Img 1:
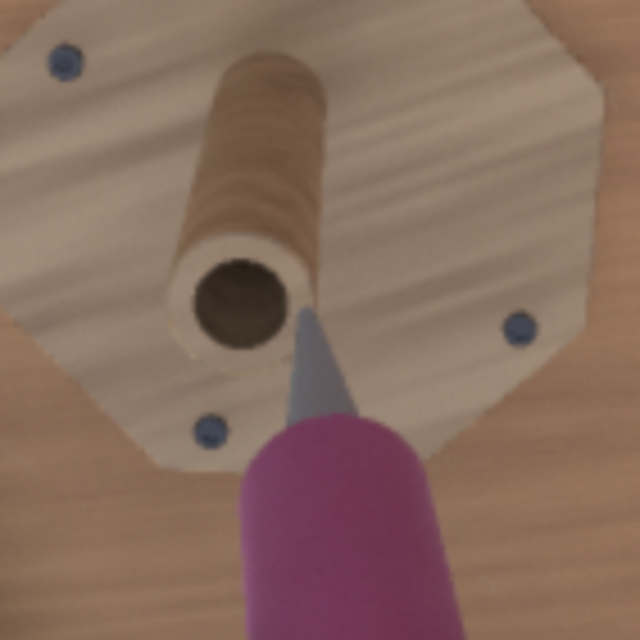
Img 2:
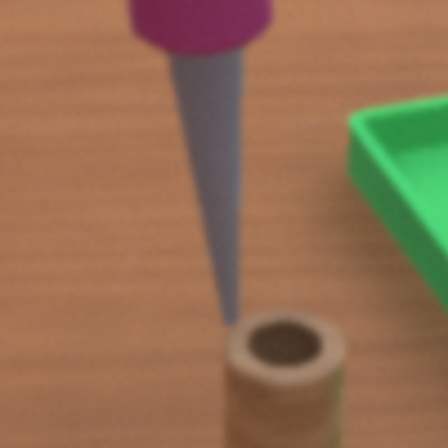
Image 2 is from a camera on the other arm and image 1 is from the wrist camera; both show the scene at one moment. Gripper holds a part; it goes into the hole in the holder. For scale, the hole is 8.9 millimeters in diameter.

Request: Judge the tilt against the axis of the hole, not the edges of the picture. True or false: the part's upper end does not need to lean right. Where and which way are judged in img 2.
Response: false

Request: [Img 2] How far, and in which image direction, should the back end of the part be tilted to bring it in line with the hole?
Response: 4° to the right

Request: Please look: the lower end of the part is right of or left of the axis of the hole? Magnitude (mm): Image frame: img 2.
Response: left, 6 mm

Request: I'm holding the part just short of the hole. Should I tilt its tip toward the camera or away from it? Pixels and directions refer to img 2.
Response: Away from the camera.

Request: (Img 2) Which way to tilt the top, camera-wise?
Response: Toward the camera.

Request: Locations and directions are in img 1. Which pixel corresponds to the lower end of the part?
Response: [307, 315]

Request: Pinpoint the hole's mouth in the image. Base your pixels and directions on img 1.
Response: [241, 304]

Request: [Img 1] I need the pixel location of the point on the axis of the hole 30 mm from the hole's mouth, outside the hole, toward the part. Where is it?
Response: [222, 431]

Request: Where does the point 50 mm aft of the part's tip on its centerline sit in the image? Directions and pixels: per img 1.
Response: [347, 585]

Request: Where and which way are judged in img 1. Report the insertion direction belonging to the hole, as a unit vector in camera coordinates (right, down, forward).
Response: [-0.03, -0.25, 0.97]

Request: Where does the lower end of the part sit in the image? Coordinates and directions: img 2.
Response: [231, 322]

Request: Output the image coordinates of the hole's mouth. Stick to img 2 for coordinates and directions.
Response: [285, 344]

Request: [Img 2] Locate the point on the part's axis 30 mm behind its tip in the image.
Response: [208, 83]

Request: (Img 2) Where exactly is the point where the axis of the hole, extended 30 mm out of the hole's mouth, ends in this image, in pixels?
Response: [289, 116]

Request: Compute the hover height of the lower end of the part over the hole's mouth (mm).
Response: 3 mm

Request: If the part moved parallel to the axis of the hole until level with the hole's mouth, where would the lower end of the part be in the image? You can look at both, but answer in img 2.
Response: [231, 343]

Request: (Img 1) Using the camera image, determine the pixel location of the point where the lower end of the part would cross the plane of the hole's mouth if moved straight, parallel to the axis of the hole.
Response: [307, 304]
